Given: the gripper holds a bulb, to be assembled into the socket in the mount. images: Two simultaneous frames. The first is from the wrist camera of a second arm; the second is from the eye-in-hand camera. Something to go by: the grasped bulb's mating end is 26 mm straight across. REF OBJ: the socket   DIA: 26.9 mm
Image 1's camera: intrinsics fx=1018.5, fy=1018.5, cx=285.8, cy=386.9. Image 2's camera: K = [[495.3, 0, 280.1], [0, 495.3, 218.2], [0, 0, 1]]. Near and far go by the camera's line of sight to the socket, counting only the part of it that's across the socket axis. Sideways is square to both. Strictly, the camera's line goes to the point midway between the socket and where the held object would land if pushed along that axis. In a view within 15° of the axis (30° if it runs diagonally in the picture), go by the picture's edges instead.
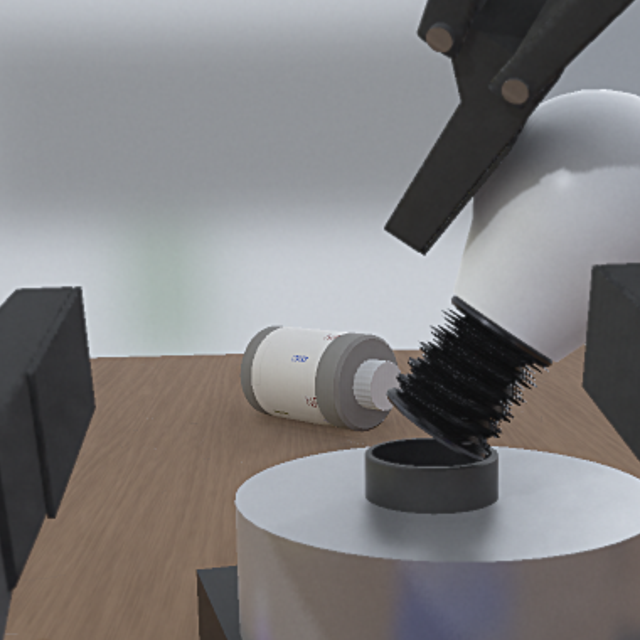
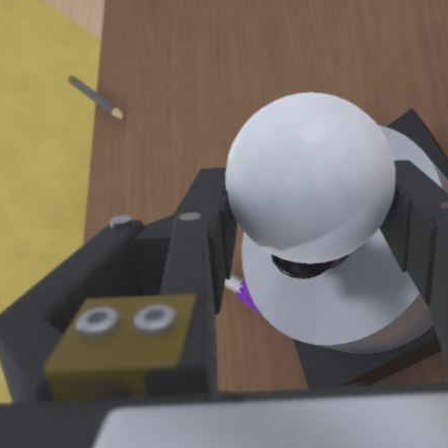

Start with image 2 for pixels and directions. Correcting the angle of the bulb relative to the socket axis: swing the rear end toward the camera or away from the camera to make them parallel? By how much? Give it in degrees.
Away, 29°
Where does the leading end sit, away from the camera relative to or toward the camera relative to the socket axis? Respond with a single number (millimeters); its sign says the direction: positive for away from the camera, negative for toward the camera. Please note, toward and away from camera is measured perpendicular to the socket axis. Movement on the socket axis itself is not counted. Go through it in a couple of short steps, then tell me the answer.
Image 2: leading end at (302, 247), socket at (312, 228)
Image 1: leading end at (432, 427), socket at (431, 452)
Let g be the gap along the axis, d the offset away from image 2's camera, and s the offset downward in image 2
s ≈ 8.6 mm
In image 2 it looks -0.4 mm out along the axis: 0.6 g + 0.8 d - 0.03 s = -0.4
In image 1 it looks 5.2 mm out along the axis: 0.97 g + 0.13 d - 0.19 s = 5.2
Solving: g = 7.9 mm, d = -6.1 mm
Answer: -6.1
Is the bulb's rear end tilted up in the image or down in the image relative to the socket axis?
Up
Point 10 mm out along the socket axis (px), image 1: (430, 408)
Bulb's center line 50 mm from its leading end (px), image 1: (573, 229)
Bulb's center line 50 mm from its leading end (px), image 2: (308, 187)
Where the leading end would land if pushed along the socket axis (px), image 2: (314, 253)
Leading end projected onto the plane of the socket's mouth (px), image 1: (432, 463)
